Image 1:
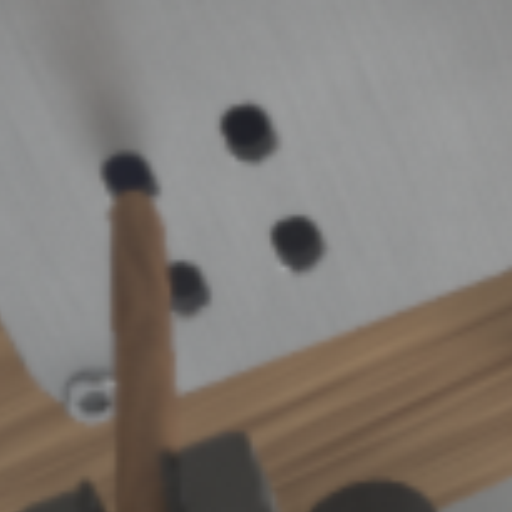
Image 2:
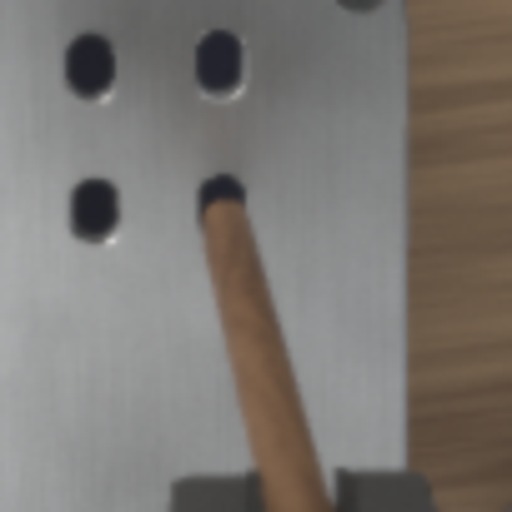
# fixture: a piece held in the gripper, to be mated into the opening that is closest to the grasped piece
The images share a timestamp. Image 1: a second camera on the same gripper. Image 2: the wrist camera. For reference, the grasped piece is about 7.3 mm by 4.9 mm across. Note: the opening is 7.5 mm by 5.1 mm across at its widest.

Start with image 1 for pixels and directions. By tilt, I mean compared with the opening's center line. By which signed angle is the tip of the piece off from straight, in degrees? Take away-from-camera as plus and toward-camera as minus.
+6°
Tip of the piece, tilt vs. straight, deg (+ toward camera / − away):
-6°
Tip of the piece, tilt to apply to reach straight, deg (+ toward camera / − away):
6°
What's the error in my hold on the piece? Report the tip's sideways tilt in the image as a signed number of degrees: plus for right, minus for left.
5°
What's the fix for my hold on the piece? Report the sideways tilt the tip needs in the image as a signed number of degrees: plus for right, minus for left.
-5°
